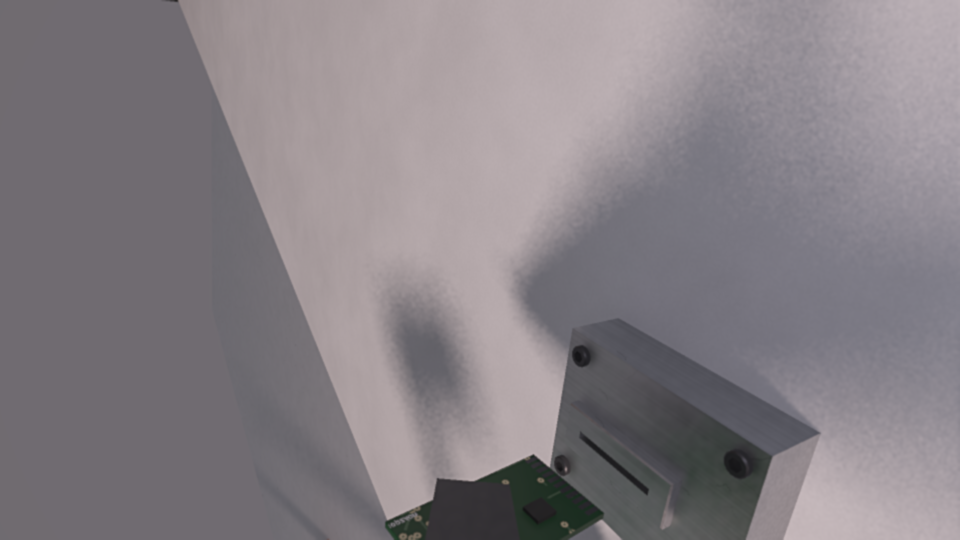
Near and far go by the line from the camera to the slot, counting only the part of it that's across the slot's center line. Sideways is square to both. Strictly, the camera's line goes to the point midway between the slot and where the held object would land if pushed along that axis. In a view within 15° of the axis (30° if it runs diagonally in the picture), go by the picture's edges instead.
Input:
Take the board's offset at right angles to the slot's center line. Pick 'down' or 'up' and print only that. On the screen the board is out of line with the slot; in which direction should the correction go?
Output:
up
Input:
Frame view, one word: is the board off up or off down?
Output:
down
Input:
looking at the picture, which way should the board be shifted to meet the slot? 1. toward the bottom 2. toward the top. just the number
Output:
2
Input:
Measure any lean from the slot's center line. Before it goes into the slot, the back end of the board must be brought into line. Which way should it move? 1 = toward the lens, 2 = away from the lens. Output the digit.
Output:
2
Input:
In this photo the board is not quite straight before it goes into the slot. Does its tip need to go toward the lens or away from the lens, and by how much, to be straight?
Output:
Toward the lens, 3.9°
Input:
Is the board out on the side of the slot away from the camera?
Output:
Yes
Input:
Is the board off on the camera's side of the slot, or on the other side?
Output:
the other side
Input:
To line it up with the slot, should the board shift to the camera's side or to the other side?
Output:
the camera's side
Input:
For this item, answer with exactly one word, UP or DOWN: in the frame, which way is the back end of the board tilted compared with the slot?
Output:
DOWN
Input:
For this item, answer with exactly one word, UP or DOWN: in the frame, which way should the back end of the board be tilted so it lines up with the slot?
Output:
UP
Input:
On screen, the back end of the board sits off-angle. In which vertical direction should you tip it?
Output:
Up
